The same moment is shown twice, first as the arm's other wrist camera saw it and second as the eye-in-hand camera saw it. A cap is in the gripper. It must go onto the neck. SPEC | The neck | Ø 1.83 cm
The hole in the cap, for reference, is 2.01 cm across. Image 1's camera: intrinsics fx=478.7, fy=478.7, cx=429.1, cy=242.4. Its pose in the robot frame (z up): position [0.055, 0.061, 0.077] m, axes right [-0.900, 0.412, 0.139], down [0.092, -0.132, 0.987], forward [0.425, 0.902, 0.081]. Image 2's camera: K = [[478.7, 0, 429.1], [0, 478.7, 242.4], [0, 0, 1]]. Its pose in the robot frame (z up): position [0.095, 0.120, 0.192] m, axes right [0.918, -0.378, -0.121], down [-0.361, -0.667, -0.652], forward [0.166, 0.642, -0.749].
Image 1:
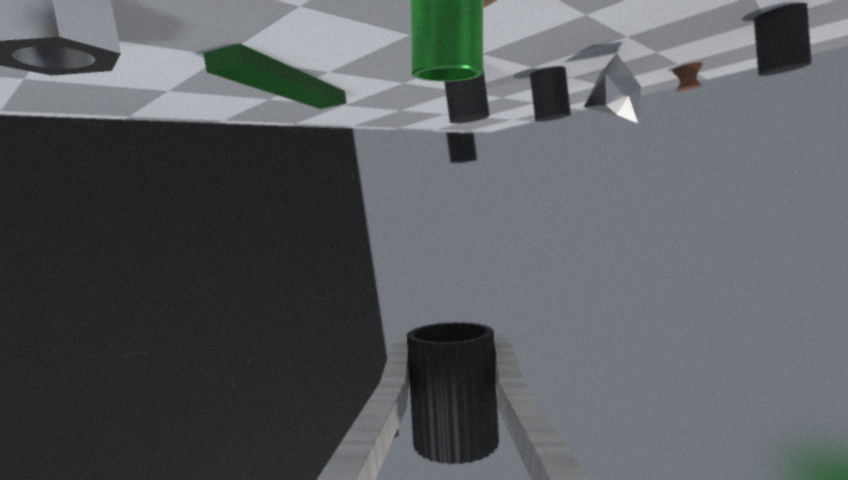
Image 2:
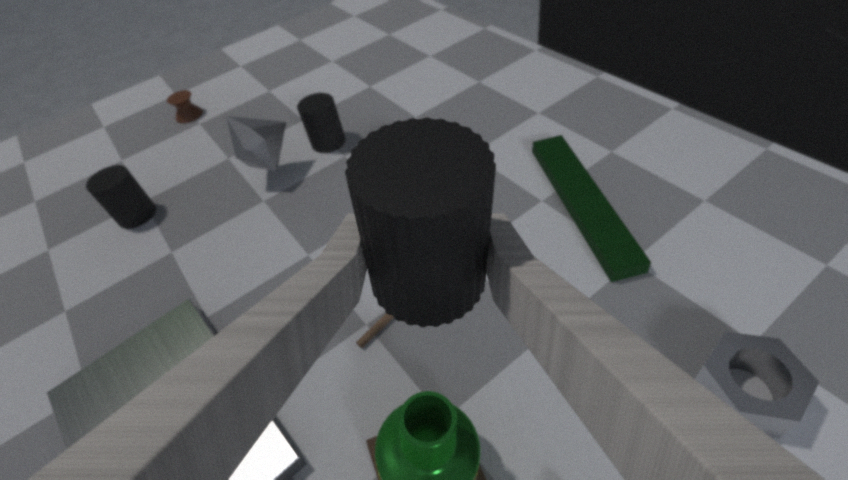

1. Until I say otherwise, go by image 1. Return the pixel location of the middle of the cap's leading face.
(450, 332)
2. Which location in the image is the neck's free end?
(447, 74)
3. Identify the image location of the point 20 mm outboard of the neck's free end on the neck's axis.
(448, 154)
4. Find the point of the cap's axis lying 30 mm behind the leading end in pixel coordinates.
(455, 438)
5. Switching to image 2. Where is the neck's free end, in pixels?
(427, 417)
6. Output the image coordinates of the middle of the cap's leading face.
(428, 276)
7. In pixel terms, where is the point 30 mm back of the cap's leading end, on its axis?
(420, 168)
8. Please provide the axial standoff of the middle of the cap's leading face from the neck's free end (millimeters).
68.2 mm
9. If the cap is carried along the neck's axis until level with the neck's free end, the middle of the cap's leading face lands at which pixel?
(427, 417)
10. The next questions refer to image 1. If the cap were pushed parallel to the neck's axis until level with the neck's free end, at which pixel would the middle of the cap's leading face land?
(447, 74)
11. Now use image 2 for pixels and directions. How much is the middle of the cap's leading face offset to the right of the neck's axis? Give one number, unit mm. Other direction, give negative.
0.0
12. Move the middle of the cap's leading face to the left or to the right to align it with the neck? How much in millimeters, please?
0.0 mm
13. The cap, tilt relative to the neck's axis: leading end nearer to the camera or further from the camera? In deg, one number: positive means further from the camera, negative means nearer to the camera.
+4
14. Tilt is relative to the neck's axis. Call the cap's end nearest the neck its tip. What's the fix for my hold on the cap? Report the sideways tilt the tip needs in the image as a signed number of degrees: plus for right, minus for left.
-2°
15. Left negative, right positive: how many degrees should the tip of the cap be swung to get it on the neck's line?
-2°
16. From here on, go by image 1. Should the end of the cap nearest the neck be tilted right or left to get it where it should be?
right
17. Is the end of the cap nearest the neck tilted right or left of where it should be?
left
